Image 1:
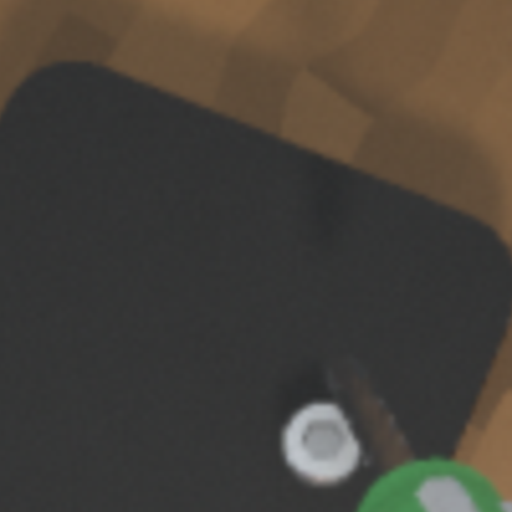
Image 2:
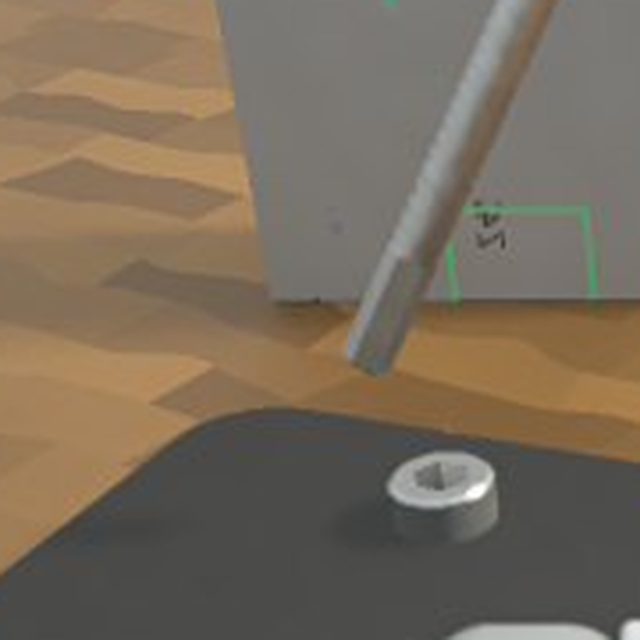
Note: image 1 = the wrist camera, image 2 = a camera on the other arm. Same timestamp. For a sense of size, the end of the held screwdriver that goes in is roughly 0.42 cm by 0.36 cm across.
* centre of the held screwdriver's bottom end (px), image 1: (342, 371)
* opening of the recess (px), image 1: (323, 439)
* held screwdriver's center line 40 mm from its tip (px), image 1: (407, 492)
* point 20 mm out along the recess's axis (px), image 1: (323, 395)
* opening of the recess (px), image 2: (440, 475)
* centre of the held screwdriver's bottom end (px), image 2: (364, 364)
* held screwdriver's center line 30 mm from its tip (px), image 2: (517, 23)
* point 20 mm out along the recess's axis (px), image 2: (407, 249)
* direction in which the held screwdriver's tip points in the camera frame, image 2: [-0.45, 0.82, 0.35]
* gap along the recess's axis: 9.5 mm
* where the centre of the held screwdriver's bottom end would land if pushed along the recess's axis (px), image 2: (381, 466)
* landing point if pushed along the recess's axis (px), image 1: (341, 393)
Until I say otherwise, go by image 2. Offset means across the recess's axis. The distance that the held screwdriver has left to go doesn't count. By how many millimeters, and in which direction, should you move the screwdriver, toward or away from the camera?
3.0 mm toward the camera
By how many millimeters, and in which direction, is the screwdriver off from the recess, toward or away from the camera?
3.0 mm away from the camera
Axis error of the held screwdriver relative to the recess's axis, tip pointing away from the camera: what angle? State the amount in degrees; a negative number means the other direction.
-2.2
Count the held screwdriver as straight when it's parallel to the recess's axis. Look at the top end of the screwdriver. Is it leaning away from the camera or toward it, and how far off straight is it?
Away from the camera, 2.2 degrees
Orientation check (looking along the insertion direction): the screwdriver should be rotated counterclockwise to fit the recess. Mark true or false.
False
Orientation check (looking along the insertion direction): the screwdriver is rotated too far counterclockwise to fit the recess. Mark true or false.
True
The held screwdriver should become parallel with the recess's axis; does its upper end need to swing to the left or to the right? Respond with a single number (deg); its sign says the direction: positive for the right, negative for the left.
-30.6
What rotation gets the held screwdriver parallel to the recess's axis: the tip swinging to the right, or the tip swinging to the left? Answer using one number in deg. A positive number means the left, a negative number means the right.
-30.6
